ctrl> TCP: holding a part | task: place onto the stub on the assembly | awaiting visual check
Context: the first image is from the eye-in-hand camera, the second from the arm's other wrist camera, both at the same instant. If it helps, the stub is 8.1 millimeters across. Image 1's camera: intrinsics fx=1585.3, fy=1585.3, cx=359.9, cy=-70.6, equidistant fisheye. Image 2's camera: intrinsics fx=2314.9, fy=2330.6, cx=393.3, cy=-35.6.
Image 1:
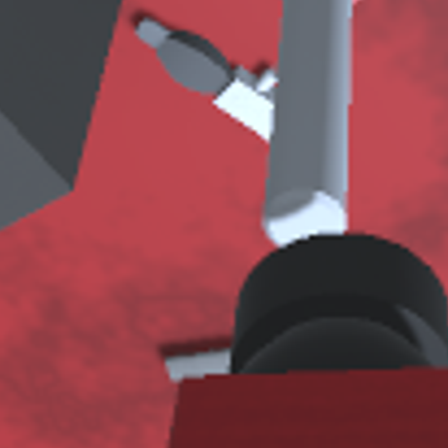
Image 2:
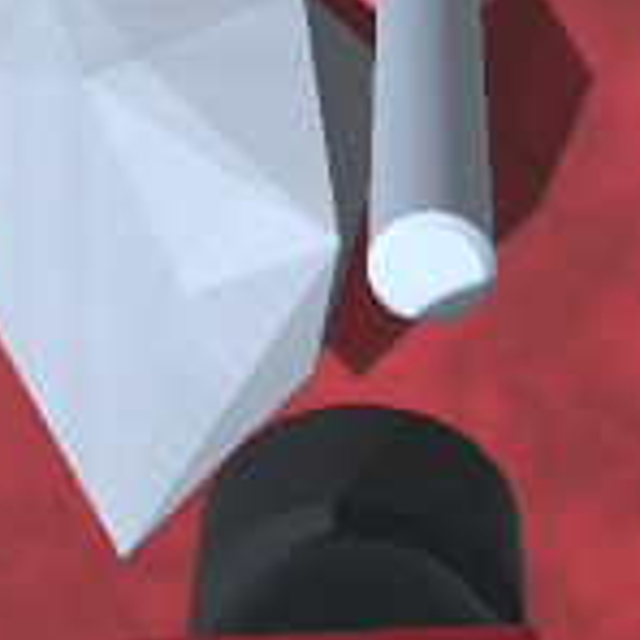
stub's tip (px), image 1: (304, 226)
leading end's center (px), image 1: (343, 315)
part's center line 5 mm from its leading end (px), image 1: (342, 353)
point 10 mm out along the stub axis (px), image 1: (300, 295)
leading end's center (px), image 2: (360, 528)
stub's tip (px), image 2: (431, 273)
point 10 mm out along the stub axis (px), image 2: (432, 363)
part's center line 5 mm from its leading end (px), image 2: (358, 590)
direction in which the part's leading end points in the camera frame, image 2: [0.01, -0.46, 0.89]
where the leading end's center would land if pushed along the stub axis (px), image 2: (367, 346)
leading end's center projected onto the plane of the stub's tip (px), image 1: (346, 183)
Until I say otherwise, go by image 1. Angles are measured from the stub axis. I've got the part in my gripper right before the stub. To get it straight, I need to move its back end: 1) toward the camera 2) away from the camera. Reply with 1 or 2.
2
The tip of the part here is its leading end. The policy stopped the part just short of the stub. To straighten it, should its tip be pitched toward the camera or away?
Its tip should be pitched toward the camera.
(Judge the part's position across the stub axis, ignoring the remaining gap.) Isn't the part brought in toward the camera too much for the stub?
Yes
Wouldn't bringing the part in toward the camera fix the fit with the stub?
No
